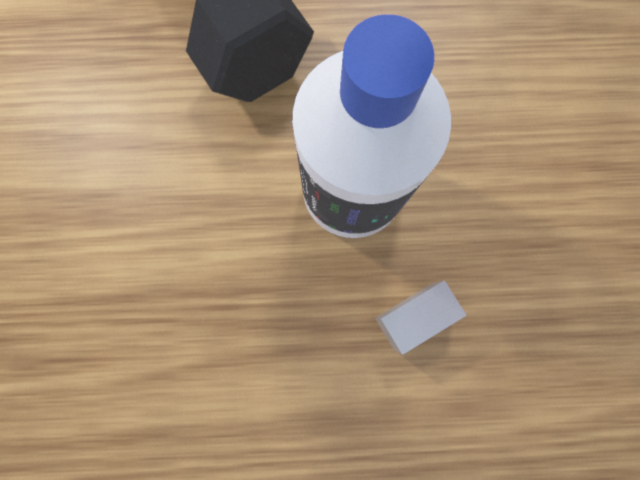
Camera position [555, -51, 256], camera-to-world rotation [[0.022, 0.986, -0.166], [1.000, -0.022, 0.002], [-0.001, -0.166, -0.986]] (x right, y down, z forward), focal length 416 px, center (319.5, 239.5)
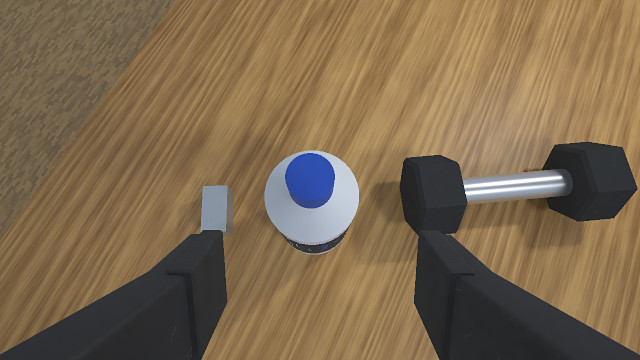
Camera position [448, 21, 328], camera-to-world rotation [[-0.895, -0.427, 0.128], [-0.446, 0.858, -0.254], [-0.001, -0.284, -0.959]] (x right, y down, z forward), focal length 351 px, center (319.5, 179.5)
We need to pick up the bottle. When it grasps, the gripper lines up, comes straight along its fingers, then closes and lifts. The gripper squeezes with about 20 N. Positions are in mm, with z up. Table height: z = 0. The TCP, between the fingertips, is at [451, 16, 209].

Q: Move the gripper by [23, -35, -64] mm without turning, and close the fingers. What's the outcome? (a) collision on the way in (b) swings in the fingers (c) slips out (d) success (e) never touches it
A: e

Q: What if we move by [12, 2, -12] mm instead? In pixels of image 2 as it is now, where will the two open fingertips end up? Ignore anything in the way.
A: [203, 258] and [375, 258]

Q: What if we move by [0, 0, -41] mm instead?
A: [249, 271] and [391, 272]
